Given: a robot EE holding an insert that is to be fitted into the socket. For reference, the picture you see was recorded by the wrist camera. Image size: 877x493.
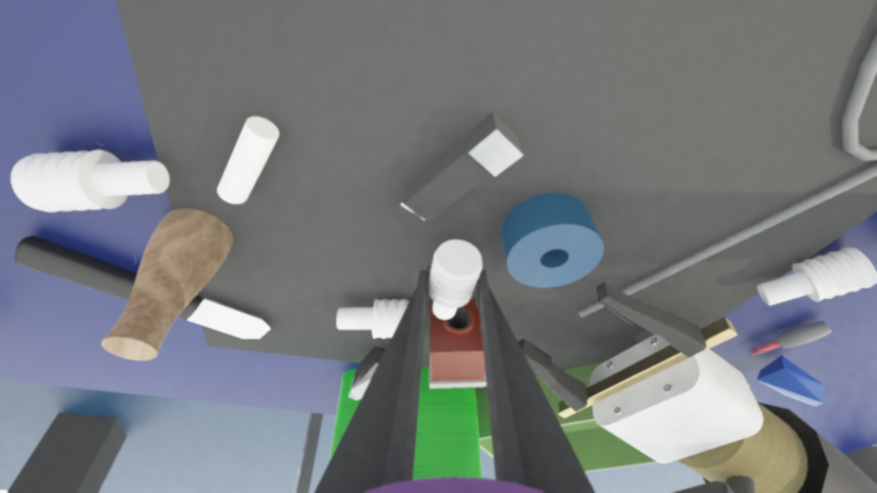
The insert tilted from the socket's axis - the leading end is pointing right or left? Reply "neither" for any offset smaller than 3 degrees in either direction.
left

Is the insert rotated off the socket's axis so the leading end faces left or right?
left

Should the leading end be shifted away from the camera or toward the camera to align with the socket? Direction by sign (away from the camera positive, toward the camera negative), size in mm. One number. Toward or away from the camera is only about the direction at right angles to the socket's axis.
+1

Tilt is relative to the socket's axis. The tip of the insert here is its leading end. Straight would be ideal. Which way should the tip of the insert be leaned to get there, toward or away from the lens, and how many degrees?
Toward the lens, 3°

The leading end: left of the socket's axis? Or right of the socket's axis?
left

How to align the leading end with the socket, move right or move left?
right

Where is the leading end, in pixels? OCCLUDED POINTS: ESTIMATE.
[444, 309]

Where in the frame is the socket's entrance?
[458, 318]

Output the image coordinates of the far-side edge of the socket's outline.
[458, 309]

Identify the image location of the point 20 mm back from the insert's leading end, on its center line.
[450, 289]

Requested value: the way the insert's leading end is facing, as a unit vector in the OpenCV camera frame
[-0.16, 0.65, 0.74]

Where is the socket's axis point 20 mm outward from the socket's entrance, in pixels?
[459, 297]

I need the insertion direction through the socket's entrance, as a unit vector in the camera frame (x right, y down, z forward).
[0.00, 0.70, 0.72]

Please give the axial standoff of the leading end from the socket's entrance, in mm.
11 mm

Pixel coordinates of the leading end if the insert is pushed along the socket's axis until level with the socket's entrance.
[444, 320]

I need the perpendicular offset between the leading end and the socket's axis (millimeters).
8 mm
